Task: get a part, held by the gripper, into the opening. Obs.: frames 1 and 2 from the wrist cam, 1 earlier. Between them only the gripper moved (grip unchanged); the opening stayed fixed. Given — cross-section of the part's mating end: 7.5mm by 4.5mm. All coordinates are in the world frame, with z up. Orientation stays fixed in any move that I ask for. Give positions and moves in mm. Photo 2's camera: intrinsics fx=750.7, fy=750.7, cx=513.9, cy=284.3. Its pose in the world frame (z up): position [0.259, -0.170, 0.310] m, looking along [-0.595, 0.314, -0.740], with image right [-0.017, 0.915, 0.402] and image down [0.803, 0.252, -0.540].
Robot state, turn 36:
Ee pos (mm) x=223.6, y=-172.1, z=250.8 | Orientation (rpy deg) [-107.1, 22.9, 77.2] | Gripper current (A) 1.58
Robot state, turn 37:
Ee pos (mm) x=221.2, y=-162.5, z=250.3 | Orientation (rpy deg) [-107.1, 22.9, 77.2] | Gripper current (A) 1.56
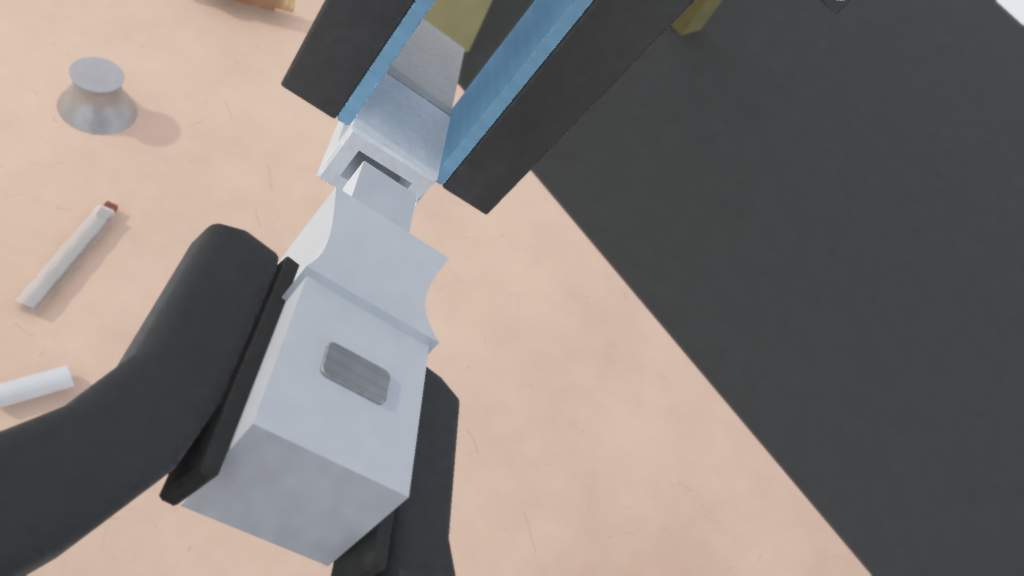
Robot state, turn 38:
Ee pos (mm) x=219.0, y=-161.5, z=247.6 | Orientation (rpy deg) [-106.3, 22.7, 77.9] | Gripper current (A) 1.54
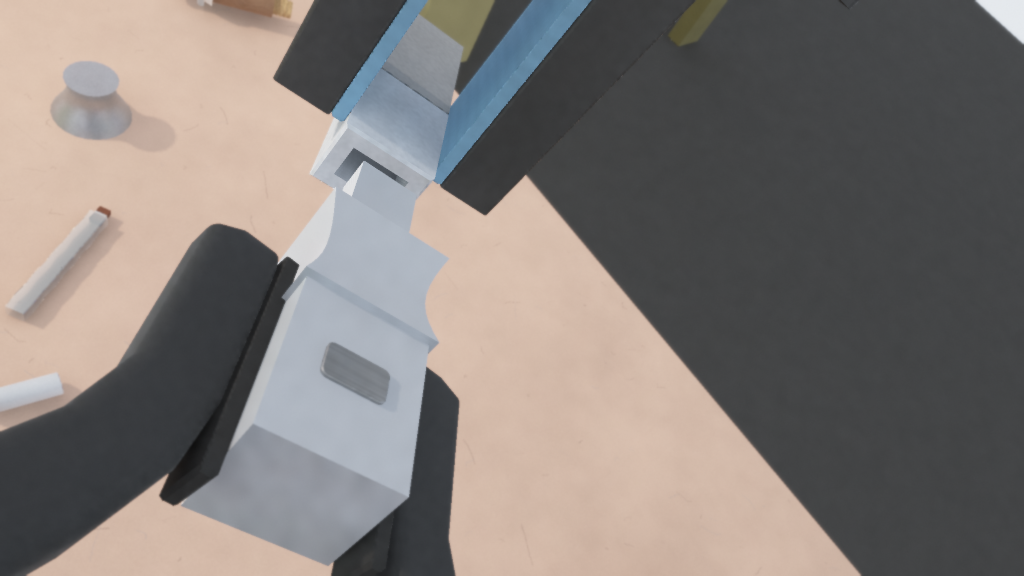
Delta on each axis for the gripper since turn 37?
x=-2.2, y=1.0, z=-2.7
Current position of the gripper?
x=219.0, y=-161.5, z=247.6
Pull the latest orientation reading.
[-106.3, 22.7, 77.9]
